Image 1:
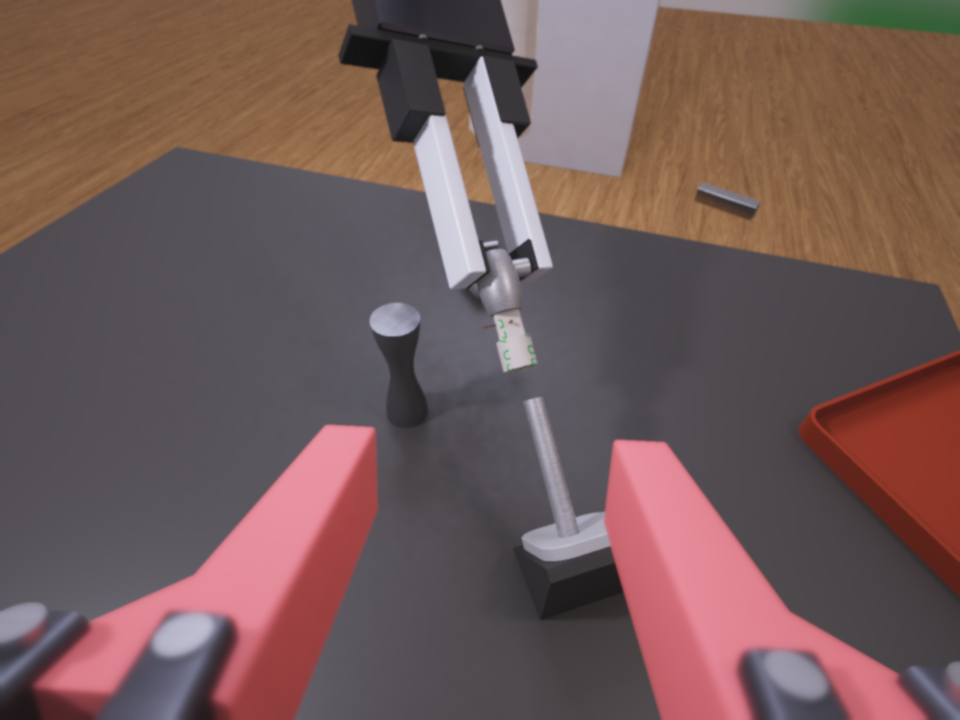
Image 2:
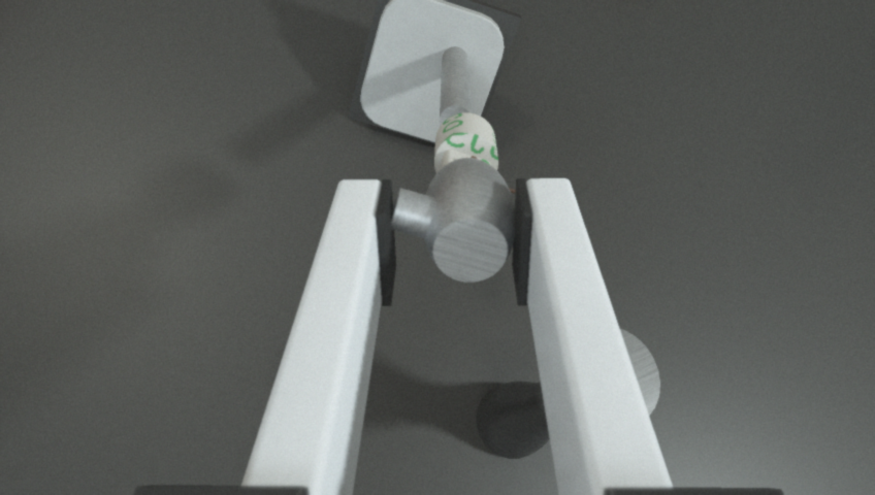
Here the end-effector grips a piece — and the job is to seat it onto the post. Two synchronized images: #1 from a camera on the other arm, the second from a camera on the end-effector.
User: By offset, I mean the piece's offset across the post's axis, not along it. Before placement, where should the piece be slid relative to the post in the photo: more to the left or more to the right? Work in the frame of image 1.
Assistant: It should be slid more to the right.
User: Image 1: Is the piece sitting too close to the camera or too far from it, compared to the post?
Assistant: Too close
